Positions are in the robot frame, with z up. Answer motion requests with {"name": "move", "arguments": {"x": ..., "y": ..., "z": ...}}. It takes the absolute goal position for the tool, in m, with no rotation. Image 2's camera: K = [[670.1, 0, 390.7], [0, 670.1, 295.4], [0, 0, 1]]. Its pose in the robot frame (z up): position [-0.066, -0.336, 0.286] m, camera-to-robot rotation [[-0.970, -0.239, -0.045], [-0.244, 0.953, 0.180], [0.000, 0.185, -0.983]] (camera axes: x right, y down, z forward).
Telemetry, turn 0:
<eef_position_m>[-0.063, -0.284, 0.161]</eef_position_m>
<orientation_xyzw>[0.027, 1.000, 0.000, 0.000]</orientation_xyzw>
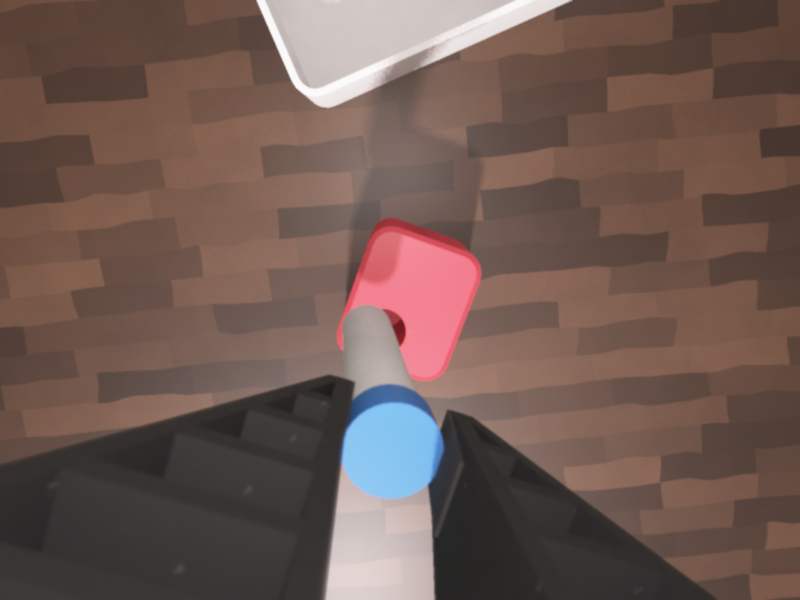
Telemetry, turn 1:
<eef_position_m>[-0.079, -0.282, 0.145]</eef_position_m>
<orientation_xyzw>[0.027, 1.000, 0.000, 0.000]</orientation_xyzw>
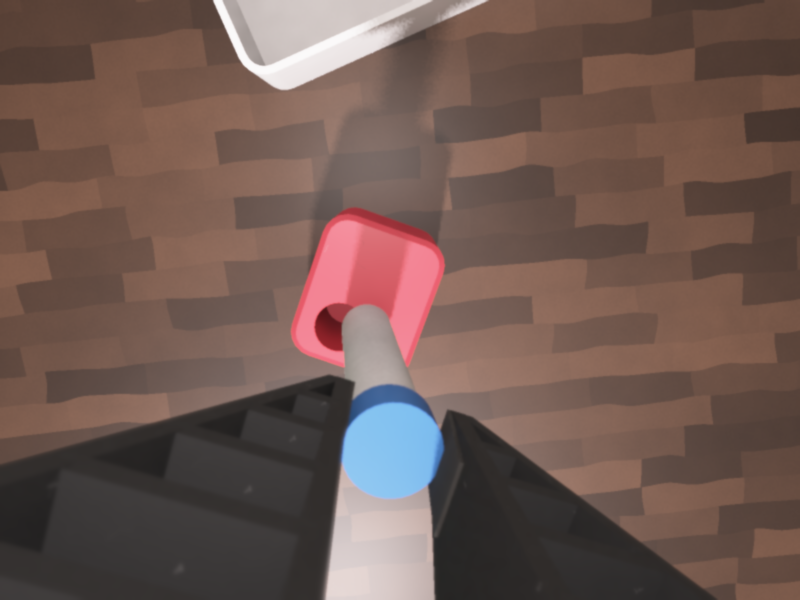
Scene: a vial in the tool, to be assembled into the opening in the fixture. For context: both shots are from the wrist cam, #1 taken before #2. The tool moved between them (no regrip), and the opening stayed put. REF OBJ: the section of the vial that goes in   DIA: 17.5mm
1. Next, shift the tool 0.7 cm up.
{"name": "move", "arguments": {"x": -0.079, "y": -0.282, "z": 0.152}}
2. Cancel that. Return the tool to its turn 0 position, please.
{"name": "move", "arguments": {"x": -0.063, "y": -0.284, "z": 0.161}}
